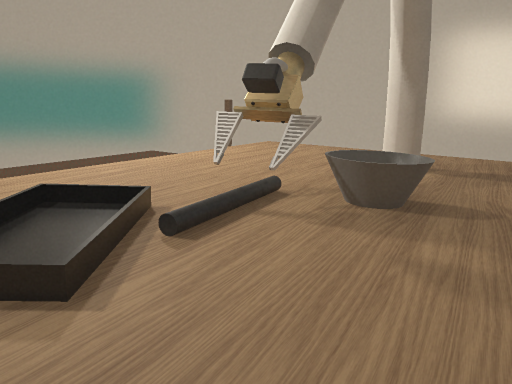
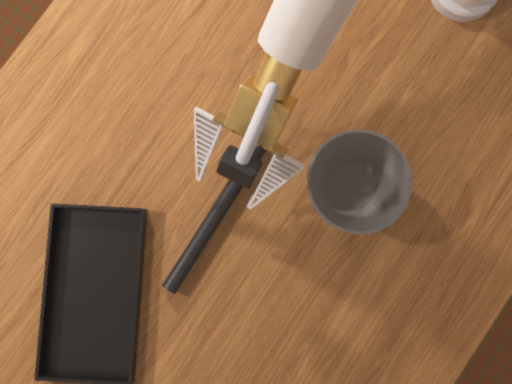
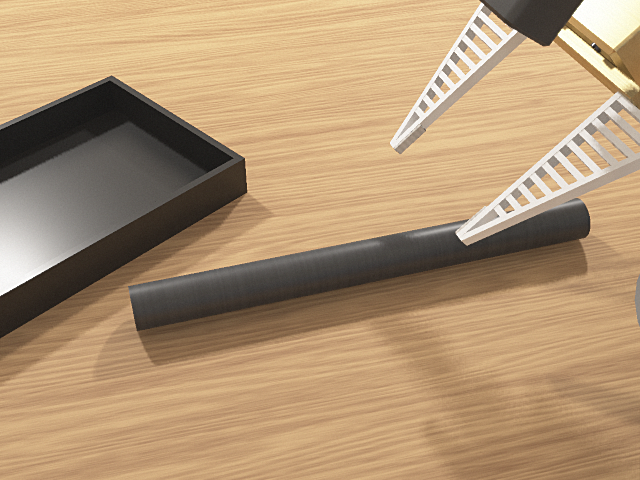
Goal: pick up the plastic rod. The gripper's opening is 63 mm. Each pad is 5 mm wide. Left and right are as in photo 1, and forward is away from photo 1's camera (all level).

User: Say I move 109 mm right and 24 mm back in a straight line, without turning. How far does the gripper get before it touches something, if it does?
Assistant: About 64 mm
